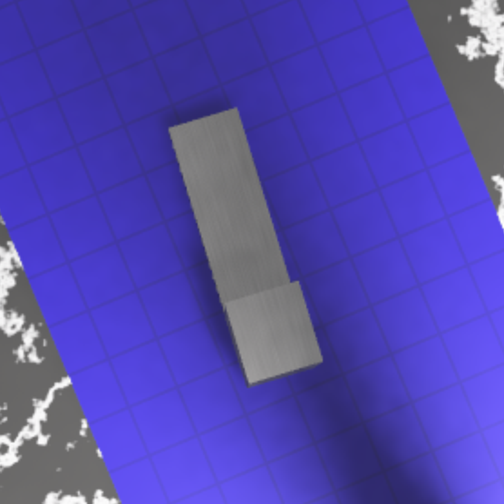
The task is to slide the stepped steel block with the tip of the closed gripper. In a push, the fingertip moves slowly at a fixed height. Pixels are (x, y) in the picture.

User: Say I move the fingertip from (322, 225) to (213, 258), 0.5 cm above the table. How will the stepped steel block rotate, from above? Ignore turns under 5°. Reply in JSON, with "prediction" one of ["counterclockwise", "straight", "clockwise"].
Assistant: {"prediction": "counterclockwise"}
